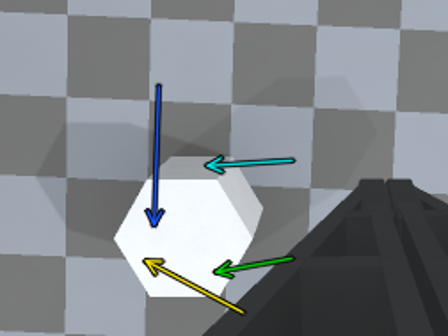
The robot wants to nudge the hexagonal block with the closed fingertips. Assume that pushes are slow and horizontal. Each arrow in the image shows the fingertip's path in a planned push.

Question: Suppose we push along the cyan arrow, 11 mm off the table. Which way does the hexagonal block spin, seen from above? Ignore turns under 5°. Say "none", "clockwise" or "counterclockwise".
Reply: counterclockwise
